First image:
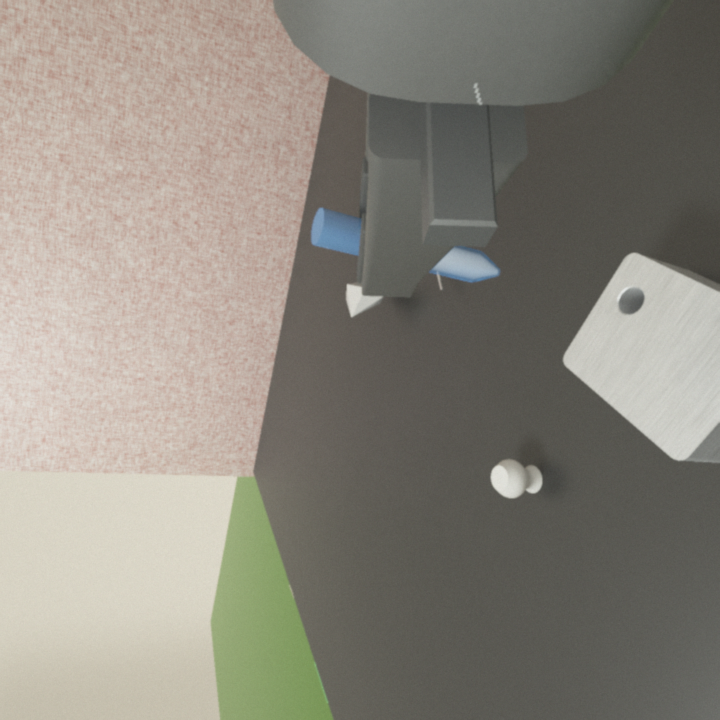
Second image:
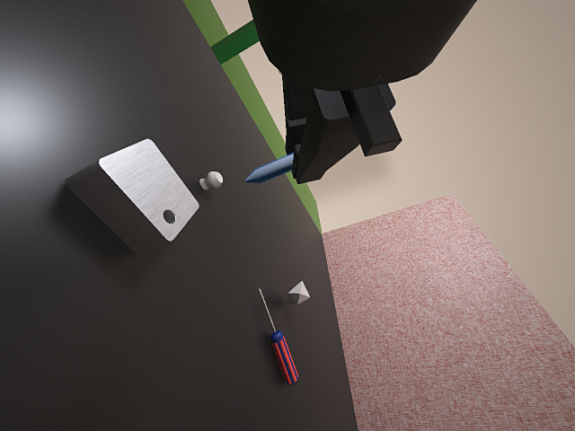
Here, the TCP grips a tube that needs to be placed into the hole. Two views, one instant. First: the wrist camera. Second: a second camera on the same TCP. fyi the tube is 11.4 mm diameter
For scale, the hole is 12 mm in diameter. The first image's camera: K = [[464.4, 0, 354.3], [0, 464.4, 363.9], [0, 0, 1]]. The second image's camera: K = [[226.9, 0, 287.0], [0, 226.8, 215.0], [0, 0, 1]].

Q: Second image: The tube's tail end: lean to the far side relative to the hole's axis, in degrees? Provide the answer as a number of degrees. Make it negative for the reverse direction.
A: 0
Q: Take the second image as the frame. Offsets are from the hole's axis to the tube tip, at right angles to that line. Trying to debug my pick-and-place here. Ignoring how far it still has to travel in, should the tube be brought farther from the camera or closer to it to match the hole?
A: Closer
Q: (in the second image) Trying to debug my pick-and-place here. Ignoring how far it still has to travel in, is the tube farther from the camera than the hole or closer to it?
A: Farther
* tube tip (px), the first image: (497, 272)
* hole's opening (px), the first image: (630, 300)
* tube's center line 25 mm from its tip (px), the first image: (441, 258)
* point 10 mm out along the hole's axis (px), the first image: (614, 296)
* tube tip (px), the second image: (246, 181)
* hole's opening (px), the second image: (169, 216)
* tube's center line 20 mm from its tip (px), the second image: (270, 171)
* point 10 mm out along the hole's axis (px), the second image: (179, 212)
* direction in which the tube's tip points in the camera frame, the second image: [-0.91, 0.31, 0.28]
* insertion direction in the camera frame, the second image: [-0.91, 0.31, 0.28]
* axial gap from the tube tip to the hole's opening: 74.6 mm
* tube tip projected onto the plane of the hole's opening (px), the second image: (169, 213)
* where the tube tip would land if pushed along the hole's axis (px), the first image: (632, 306)
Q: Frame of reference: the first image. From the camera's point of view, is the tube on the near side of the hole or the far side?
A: The near side.
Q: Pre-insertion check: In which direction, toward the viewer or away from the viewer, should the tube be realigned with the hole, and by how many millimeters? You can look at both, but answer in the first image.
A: Away from the viewer, 1.9 mm
